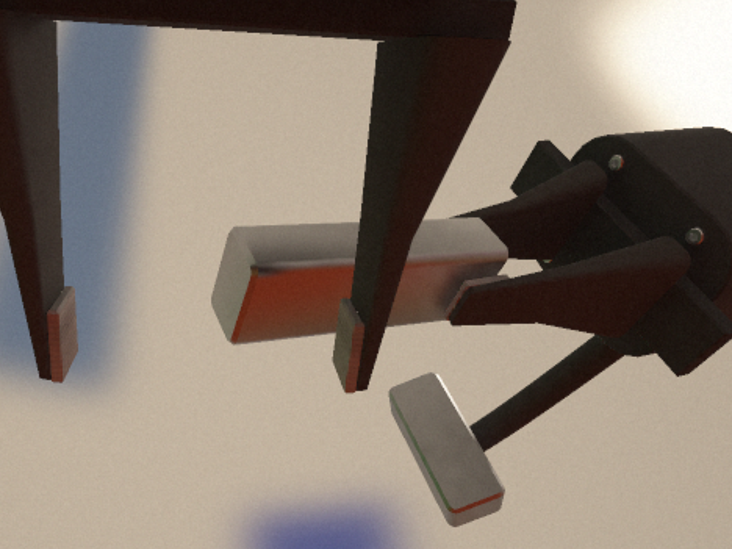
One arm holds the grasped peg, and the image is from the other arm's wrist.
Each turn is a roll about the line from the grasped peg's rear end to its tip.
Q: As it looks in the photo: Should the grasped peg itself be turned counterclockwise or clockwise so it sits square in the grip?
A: clockwise
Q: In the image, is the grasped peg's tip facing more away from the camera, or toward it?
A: toward
